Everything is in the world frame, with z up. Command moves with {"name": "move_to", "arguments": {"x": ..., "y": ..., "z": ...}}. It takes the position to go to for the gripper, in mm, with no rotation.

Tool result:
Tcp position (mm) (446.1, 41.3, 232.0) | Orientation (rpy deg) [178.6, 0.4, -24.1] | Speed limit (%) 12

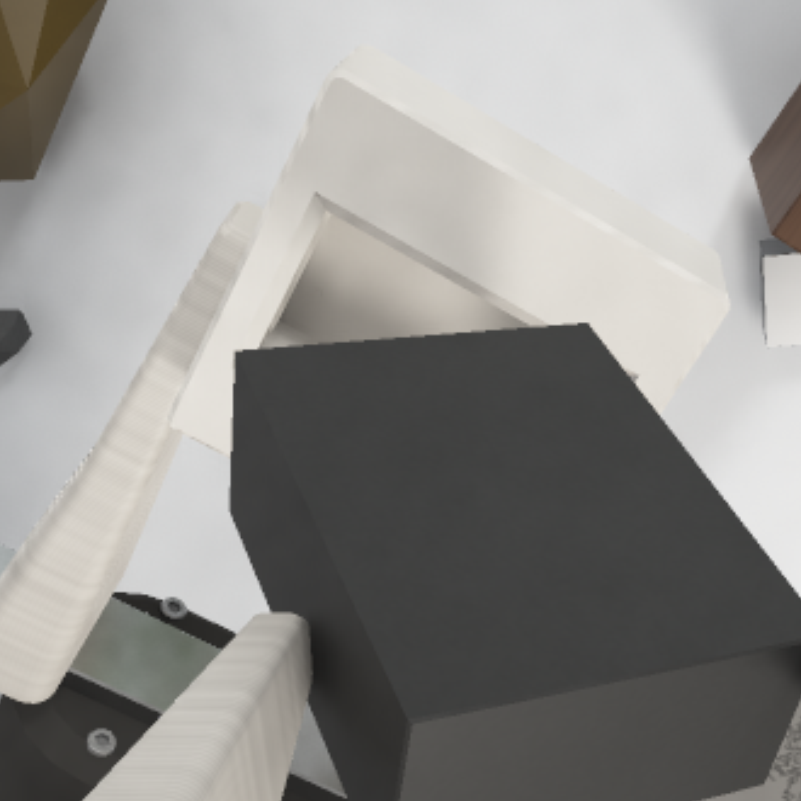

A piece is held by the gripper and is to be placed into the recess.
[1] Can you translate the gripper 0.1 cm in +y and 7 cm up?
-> {"name": "move_to", "arguments": {"x": 446.1, "y": 42.3, "z": 302.0}}
